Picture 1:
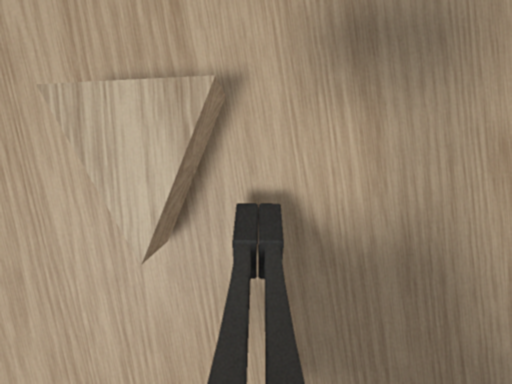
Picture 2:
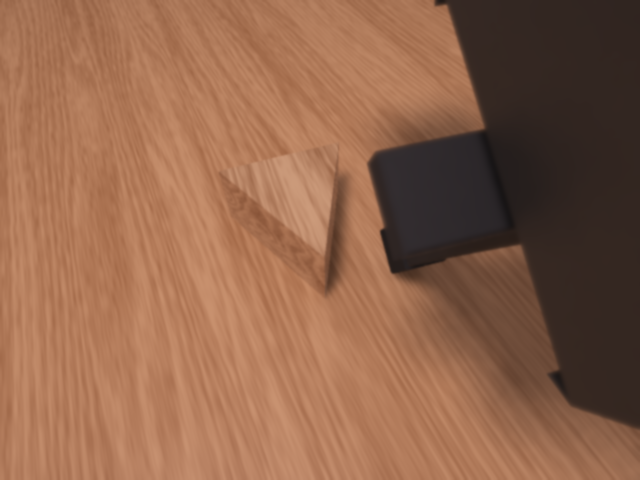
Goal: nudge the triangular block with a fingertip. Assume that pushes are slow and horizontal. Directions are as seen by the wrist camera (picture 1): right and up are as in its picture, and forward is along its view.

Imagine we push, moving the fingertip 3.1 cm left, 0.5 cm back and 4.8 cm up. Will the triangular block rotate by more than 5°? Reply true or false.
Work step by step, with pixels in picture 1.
The push goes from (258, 221) to (175, 93).
In picture 1, it goes mostly up.
The center of mass is at (147, 146). Projected to the push's height, it's at (154, 147).
The push's line passes right of the center of mass.
Pushing up, right of the center of mass, turns it counterclockwise.
Answer: true
